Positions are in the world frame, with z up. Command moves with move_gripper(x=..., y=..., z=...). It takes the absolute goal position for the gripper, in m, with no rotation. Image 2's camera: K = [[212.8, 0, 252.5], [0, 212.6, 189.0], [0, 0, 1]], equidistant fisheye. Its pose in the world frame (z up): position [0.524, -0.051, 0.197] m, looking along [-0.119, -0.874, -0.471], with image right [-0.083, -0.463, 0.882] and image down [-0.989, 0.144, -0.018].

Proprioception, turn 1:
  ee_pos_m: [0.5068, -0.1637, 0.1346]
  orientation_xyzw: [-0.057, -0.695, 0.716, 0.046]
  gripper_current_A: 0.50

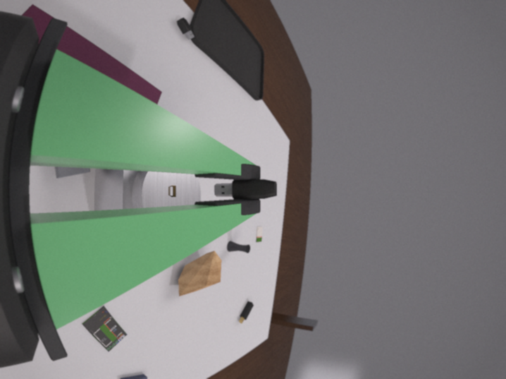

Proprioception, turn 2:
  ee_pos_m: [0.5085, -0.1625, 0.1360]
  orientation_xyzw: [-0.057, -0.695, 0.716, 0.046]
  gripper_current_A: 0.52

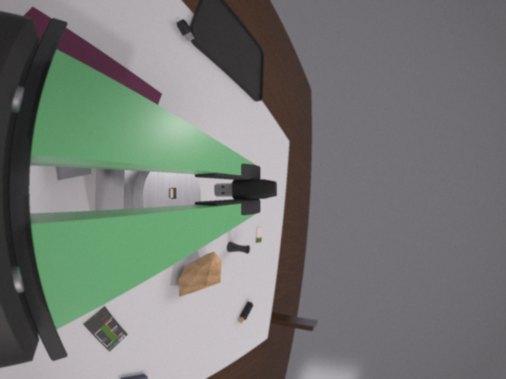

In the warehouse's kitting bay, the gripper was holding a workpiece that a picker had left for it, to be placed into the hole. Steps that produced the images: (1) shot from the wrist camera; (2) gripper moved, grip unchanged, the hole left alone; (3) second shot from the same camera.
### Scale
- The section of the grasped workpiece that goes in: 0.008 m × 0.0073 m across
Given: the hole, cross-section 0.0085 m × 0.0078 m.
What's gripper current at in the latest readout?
0.52 A
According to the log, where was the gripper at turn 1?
[0.5068, -0.1637, 0.1346]
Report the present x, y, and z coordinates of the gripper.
[0.5085, -0.1625, 0.1360]
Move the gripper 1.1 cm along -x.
move_gripper(x=0.4975, y=-0.1625, z=0.1360)
